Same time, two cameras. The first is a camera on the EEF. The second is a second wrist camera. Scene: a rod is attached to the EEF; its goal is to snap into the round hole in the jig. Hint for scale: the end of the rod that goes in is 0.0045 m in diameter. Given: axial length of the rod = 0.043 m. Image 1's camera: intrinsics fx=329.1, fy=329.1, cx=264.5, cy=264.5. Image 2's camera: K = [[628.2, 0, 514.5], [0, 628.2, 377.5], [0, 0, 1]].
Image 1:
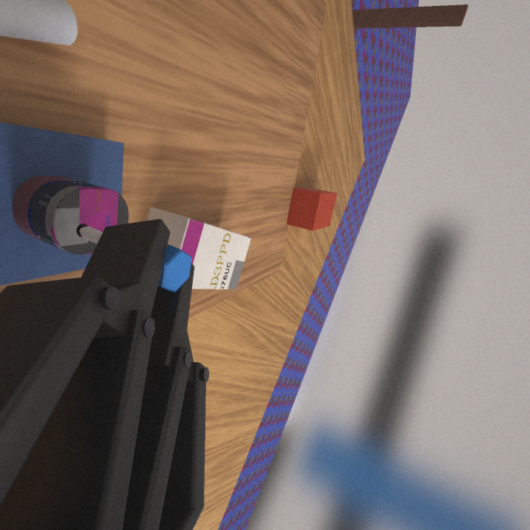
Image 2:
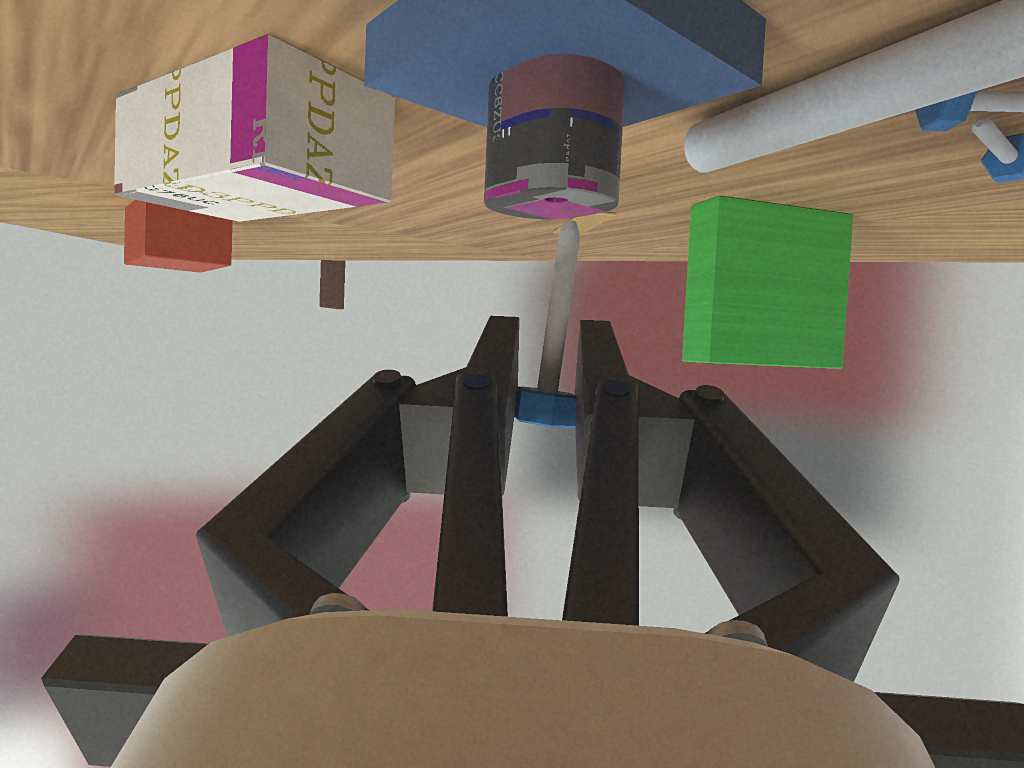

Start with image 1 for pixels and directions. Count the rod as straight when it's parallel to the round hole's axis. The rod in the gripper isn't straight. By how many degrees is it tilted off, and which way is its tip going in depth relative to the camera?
5°, tip toward the camera
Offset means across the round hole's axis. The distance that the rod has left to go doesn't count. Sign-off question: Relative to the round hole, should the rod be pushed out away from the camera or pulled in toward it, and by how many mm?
Out away from the camera, 3.9 mm
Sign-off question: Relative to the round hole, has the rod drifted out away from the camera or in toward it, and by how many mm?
In toward the camera, 3.9 mm
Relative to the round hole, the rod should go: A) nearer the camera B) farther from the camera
B
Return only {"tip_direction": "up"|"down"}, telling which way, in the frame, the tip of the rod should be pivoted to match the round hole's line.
{"tip_direction": "down"}
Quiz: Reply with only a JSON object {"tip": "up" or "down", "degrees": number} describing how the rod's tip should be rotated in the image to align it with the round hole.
{"tip": "down", "degrees": 2}
